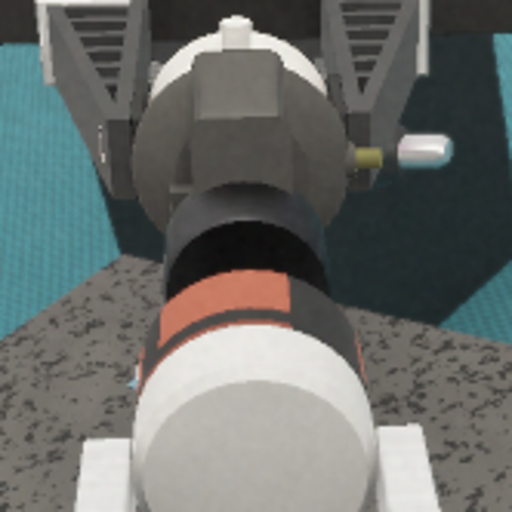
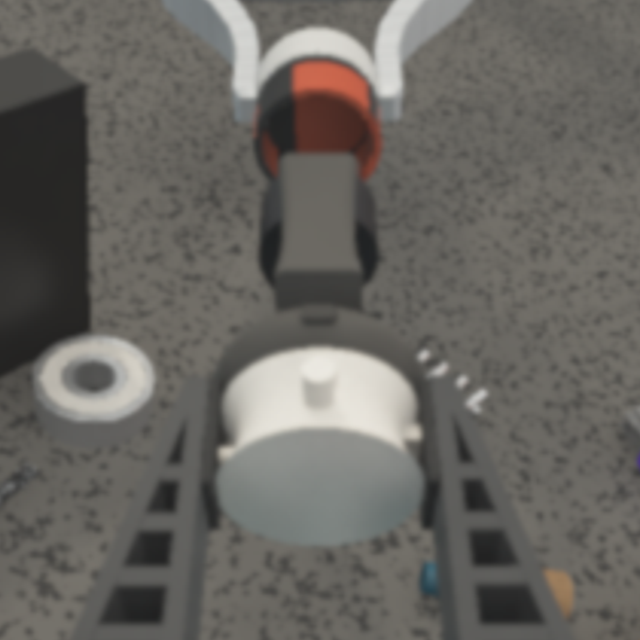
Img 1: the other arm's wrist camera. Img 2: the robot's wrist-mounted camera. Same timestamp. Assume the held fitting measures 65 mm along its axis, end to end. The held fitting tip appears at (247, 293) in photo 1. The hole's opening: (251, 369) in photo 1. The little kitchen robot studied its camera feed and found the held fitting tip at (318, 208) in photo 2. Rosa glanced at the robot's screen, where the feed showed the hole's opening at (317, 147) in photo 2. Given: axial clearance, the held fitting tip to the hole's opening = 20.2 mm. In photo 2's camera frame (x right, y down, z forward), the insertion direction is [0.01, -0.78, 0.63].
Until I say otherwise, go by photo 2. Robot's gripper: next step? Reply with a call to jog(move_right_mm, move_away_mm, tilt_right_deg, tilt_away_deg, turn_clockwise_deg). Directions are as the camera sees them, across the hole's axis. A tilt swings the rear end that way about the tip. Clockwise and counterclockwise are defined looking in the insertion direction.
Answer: jog(-0.1, 0.2, 0, 0, 0)
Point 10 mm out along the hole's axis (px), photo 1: (249, 331)
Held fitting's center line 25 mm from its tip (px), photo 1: (244, 217)
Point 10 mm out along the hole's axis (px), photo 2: (317, 176)
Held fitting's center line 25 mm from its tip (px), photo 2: (318, 299)
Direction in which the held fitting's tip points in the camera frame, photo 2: [0.01, -0.78, 0.63]
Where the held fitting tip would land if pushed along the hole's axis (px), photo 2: (317, 146)
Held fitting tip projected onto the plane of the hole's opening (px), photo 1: (250, 368)
